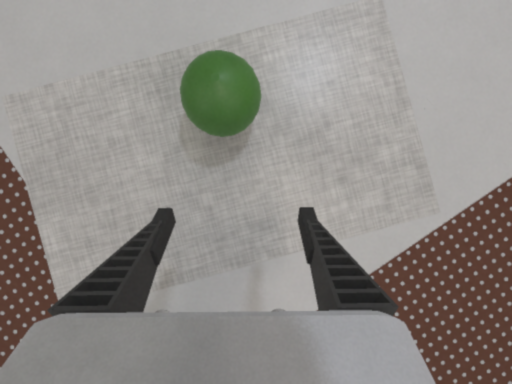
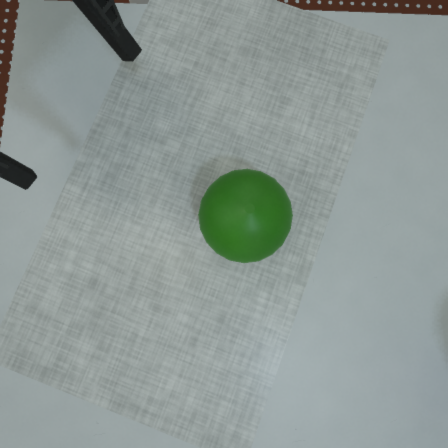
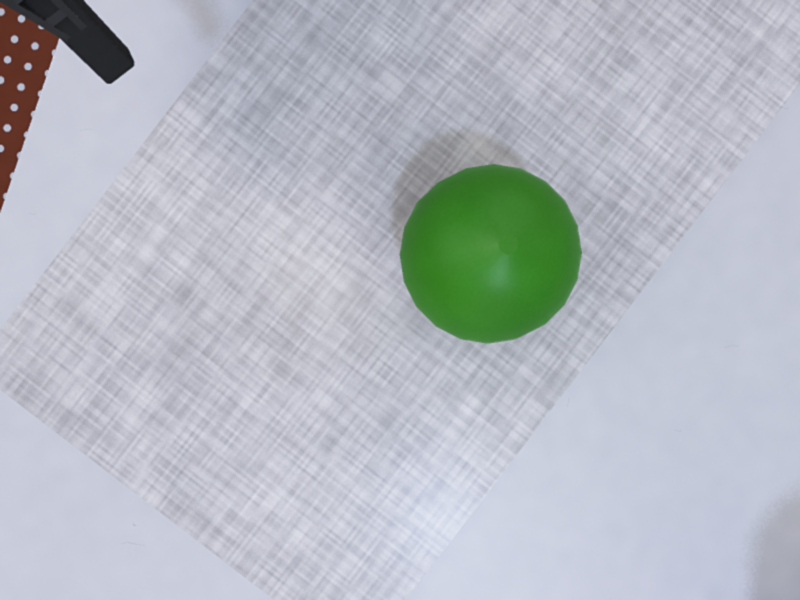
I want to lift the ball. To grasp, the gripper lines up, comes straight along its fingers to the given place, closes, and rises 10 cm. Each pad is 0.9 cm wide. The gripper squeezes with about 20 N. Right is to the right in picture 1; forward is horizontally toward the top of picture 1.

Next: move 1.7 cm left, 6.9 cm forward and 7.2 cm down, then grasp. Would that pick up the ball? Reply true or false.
false

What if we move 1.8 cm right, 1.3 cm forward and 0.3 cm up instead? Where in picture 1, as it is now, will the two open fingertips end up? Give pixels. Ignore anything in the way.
(206, 192) and (332, 192)

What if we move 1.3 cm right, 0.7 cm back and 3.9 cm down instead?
(209, 219) and (305, 219)

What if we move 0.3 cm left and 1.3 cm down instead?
(176, 213) and (289, 212)

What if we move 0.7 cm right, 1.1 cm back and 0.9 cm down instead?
(191, 231) and (306, 231)
